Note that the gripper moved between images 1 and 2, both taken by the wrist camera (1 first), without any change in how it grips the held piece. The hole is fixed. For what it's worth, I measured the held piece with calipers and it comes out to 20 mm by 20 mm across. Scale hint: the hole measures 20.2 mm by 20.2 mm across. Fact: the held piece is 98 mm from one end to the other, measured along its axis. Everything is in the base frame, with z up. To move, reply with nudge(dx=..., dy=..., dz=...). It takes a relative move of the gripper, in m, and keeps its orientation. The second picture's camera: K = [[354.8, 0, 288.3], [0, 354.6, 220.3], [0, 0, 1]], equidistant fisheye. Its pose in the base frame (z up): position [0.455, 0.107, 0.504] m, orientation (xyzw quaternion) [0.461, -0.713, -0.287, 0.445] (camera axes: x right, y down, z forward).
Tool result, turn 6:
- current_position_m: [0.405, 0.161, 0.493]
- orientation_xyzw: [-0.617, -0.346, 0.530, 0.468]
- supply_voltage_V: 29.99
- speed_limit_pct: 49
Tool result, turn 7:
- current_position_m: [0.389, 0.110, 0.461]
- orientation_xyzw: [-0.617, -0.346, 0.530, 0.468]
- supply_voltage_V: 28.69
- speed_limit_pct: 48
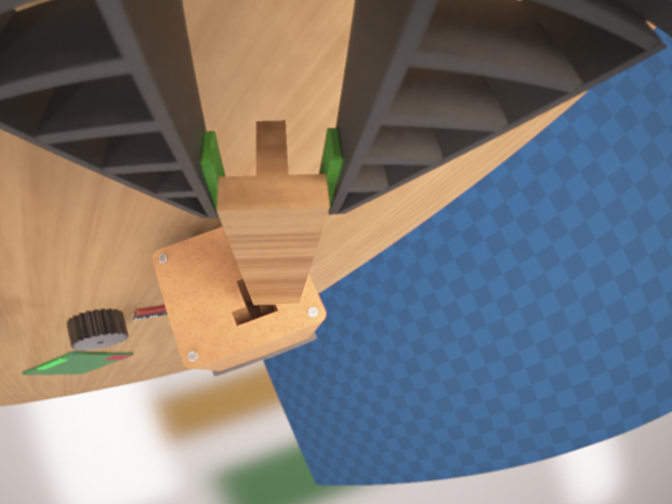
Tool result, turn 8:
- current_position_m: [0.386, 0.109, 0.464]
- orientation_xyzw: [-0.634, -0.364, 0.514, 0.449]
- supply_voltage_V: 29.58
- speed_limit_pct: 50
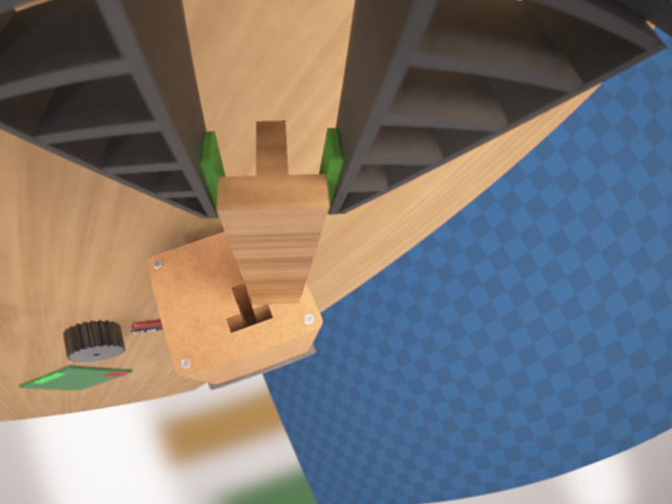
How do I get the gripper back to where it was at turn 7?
nudge(dx=0.003, dy=0.001, dz=-0.003)
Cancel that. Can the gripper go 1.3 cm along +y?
nudge(dx=0.000, dy=0.013, dz=0.000)
